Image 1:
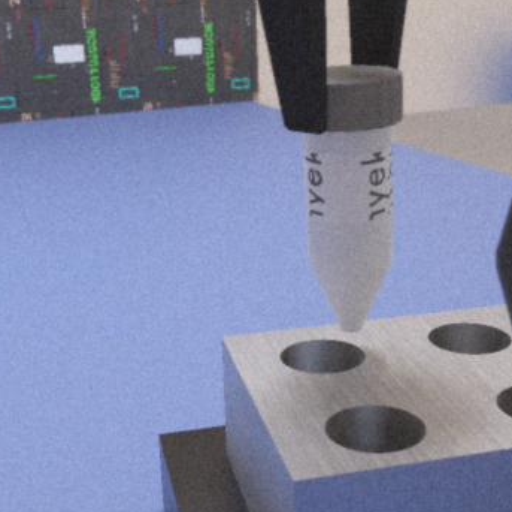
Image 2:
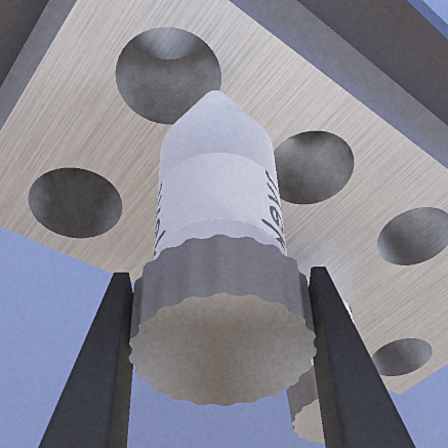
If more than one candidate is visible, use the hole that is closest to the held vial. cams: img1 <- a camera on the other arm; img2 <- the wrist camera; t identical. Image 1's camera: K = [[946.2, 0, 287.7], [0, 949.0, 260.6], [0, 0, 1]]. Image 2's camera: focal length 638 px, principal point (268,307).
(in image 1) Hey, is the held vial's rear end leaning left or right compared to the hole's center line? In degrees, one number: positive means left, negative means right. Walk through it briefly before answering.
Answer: Tip at (351,328)
50 mm back along its center line: (348,187)
If it were straight, that would be at (351,185)
The difference has a component of 3.7 px left
At about 3.09 px/mm, that's 3.7 / 3.09 = 1.2 mm
Its rear end leans asin(1.2 / 50) = 1° that way, so its tip points right
Final answer: 1
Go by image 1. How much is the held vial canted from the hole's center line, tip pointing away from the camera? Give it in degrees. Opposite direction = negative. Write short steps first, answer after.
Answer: Tip at (351,328)
50 mm back along its center line: (348,187)
If it were straight, that would be at (351,185)
The difference has a component of 1.8 px towards the camera
At about 0.71 px/mm, that's 1.8 / 0.71 = 2.5 mm
Its rear end leans asin(2.5 / 50) = 3° that way, so its tip points away from the camera
Final answer: 3
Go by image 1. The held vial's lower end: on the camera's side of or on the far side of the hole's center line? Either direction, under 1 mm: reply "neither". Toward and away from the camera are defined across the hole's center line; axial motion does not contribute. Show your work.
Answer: Image 1: tip at (351,328), hole at (322,355)
Image 2: tip at (215,102), hole at (169,78)
Let g be the gap along the axis, d the offset away from image 1's camera, and s the offset to the right in image 1
s ≈ 9.9 mm
In image 1 it looks 9.3 mm out along the axis: 0.92 g + 0.4 d - 0.01 s = 9.3
In image 2 it looks 12.3 mm across the axis (right is positive): 0.8 d + 0.6 s = 12.3
Solving: g = 6.8 mm, d = 8.0 mm
Final answer: Far side
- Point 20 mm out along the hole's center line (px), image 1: (322,299)
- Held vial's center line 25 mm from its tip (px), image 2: (217,157)
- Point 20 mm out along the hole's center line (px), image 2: (171,119)
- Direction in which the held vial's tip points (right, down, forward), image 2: [-0.07, -0.76, 0.65]
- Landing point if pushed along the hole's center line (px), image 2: (213,89)
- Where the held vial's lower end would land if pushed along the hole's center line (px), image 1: (351,346)
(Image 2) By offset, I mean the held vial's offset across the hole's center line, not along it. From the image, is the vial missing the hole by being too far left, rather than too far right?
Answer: No
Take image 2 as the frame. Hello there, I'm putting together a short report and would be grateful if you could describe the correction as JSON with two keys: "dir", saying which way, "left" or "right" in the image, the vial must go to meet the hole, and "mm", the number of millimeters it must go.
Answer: {"dir": "left", "mm": 12.1}
